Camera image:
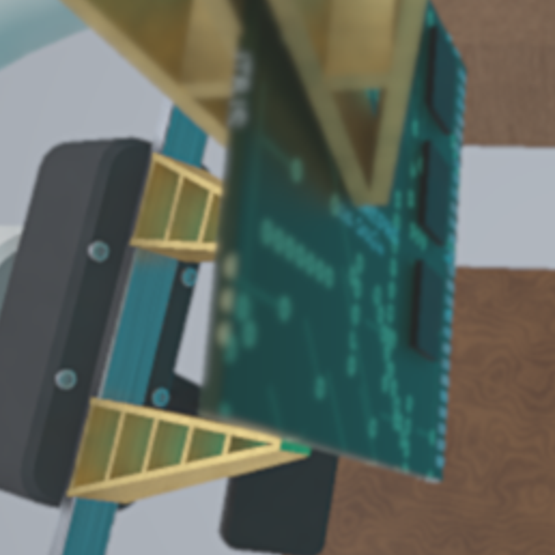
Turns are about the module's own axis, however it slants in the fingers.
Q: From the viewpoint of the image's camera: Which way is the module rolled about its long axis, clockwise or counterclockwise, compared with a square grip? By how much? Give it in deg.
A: clockwise, 5°
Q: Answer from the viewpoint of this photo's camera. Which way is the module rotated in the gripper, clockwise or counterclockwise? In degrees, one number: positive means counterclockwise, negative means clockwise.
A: -5
